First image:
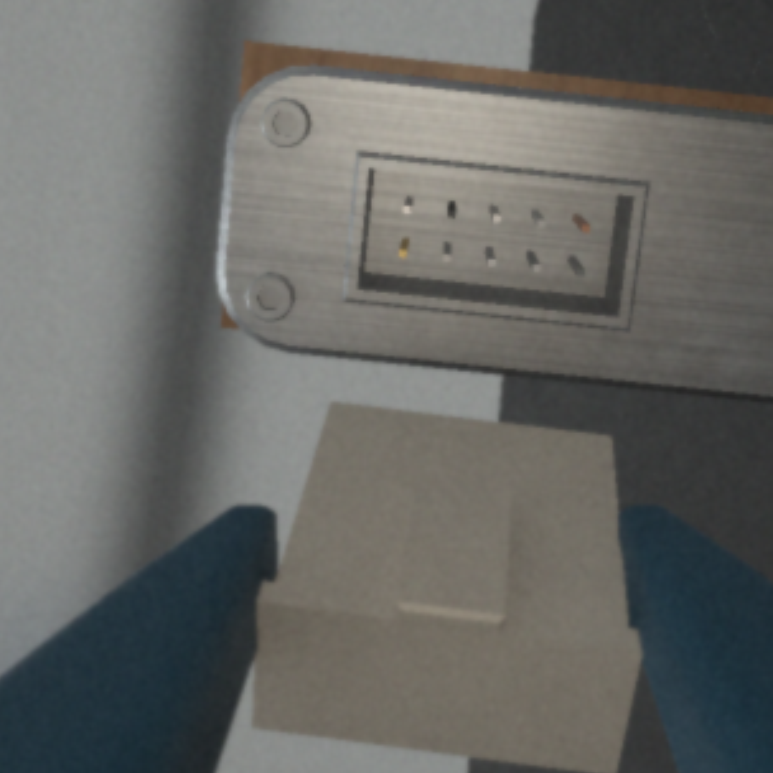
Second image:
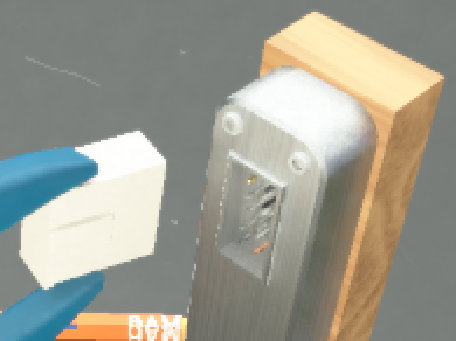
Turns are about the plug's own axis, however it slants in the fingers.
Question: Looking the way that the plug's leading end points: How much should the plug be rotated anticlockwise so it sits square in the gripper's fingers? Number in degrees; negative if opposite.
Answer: 6
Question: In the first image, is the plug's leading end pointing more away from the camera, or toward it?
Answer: Away
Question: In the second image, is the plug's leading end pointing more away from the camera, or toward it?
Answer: Away
